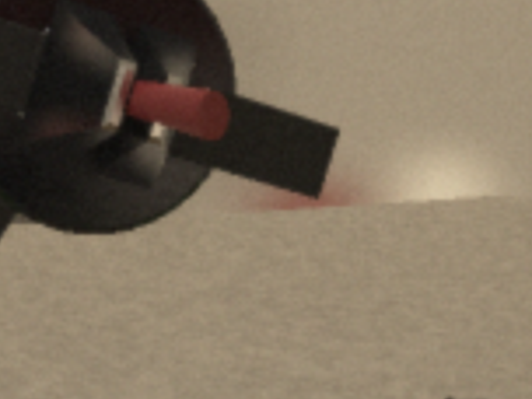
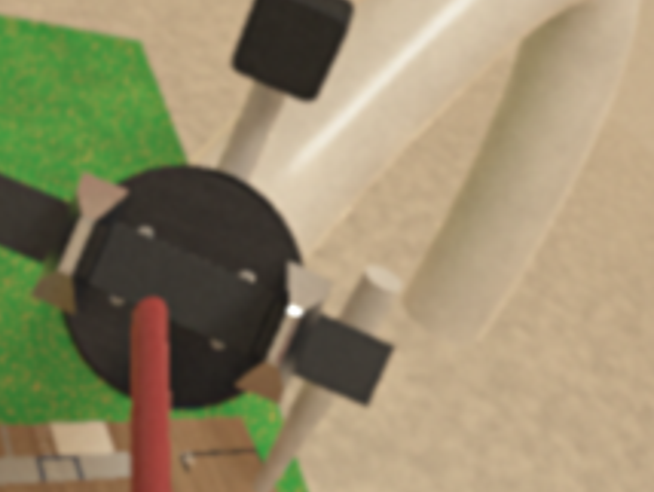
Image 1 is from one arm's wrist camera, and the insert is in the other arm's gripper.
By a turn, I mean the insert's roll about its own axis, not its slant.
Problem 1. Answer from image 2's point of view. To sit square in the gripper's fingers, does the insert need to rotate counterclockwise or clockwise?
counterclockwise

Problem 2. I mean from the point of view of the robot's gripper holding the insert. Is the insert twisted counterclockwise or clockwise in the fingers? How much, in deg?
16 degrees clockwise

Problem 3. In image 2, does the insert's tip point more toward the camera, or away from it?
away

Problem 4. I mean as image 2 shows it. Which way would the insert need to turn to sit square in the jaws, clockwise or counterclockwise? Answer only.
counterclockwise

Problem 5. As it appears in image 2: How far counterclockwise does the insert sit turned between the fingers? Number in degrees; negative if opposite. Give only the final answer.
-16
